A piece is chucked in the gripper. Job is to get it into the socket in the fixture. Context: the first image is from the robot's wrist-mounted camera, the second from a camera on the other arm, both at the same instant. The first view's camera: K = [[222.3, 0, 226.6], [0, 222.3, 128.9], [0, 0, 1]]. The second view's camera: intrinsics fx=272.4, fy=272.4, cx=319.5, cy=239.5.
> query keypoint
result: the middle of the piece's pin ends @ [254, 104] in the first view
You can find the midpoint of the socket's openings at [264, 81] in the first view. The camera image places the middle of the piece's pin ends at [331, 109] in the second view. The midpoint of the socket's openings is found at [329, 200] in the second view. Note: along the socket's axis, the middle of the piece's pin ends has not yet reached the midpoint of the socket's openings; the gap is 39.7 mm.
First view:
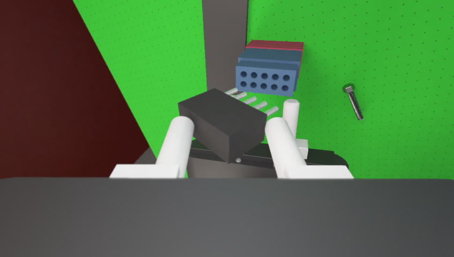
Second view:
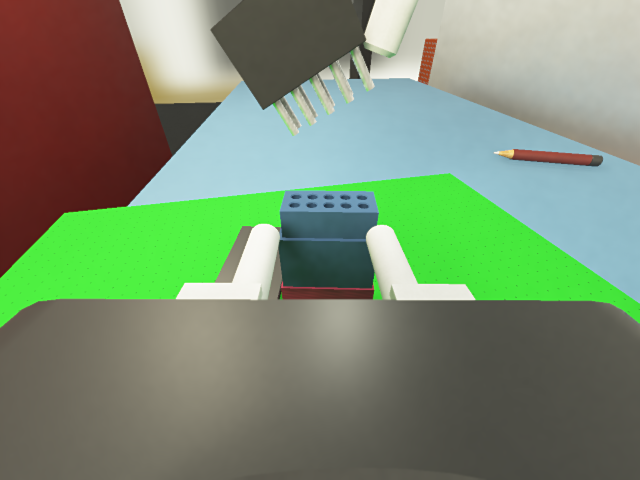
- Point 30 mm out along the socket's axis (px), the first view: [256, 98]
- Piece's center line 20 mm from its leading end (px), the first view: [230, 116]
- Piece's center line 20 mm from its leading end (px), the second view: [303, 56]
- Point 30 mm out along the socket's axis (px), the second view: [330, 135]
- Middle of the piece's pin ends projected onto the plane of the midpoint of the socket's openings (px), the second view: [329, 200]
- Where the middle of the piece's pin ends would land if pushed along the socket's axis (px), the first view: [264, 80]
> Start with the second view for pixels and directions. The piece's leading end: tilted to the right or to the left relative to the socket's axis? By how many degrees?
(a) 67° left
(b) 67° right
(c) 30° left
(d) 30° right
d
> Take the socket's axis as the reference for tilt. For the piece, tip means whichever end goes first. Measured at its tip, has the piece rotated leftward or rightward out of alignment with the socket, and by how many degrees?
Rightward, 30°
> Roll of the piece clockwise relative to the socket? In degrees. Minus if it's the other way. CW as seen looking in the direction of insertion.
+2
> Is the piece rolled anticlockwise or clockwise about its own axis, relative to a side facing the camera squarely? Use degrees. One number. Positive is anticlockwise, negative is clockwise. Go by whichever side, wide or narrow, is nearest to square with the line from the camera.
-8
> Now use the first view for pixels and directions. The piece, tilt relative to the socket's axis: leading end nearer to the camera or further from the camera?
Nearer
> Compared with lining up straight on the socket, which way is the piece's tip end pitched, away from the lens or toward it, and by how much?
Toward the lens, 11°
